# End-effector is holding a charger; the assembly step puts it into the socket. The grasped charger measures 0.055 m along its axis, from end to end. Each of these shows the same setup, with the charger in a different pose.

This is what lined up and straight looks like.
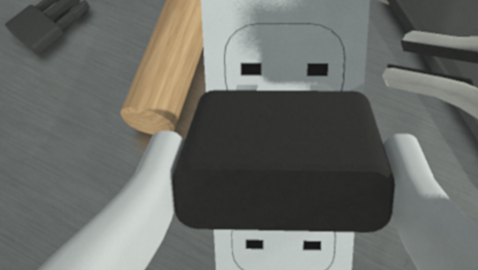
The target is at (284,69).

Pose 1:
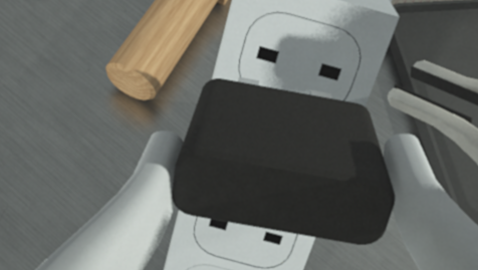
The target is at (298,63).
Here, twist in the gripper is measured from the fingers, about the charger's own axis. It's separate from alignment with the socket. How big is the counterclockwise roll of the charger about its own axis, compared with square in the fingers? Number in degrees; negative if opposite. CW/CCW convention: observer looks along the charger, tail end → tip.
-10.8
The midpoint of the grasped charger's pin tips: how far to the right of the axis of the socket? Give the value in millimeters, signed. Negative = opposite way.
-4.3
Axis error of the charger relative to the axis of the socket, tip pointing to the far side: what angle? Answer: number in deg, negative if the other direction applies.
-1.2
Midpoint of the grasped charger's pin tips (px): (283,90)
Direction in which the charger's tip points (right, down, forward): [0.05, -0.39, 0.92]

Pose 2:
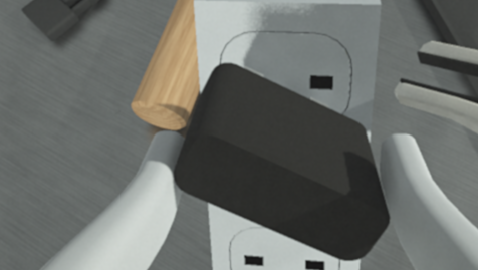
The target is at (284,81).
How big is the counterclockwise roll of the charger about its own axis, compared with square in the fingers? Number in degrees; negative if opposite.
-27.0
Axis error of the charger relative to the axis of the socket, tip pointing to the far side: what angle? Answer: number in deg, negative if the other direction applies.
3.2
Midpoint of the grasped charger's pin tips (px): (283,90)
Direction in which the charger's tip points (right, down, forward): [0.05, -0.39, 0.92]

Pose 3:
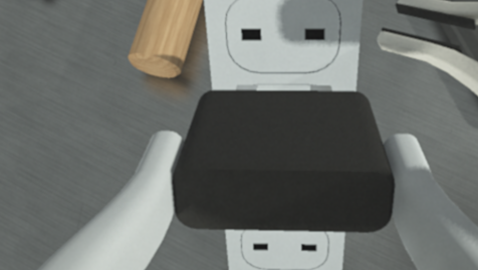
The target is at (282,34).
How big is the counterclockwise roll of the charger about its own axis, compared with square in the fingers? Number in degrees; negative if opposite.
0.0
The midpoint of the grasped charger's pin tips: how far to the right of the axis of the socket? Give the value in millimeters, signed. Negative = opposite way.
0.8
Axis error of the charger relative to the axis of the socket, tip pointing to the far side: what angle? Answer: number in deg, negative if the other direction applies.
9.3
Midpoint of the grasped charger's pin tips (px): (283,90)
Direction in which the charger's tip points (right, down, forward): [0.05, -0.39, 0.92]

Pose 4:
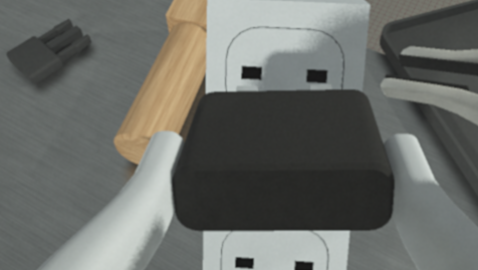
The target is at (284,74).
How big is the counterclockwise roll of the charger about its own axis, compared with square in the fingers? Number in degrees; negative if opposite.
1.6
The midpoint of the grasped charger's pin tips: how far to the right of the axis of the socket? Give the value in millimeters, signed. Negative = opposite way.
0.1
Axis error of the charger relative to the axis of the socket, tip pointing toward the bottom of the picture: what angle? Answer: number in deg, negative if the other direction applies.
-8.6
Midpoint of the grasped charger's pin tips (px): (283,90)
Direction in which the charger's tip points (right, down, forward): [0.05, -0.39, 0.92]

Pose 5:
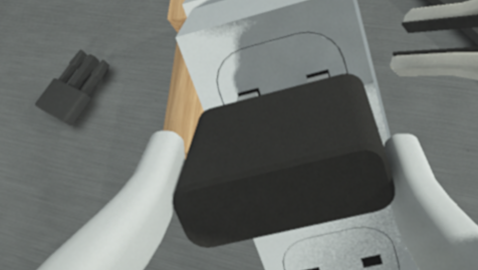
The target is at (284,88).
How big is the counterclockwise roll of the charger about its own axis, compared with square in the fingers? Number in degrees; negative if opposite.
16.5
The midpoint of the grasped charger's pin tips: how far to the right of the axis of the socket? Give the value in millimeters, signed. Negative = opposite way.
-0.1
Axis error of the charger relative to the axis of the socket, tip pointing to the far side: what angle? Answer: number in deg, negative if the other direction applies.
0.0
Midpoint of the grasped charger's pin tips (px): (283,90)
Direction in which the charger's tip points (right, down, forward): [0.05, -0.39, 0.92]

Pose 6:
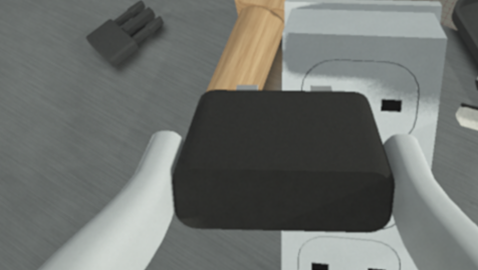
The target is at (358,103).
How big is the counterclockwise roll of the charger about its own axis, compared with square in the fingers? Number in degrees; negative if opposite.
-0.3
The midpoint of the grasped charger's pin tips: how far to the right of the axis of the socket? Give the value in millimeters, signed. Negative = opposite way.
-24.2
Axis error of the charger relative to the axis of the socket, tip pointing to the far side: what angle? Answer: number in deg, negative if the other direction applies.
-0.3
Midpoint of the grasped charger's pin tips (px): (283,90)
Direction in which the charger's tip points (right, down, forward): [0.05, -0.39, 0.92]
